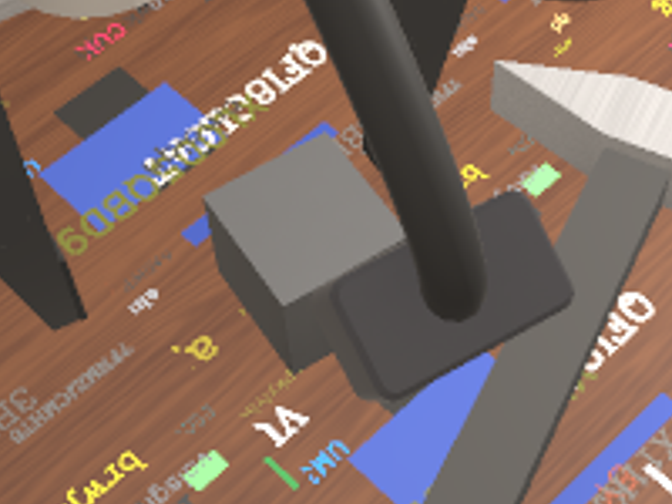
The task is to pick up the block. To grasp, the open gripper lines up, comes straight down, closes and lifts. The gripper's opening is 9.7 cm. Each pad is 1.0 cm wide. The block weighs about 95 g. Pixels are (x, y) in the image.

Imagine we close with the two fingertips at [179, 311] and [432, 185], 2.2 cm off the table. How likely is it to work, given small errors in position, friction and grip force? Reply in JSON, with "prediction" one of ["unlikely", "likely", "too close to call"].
{"prediction": "likely"}
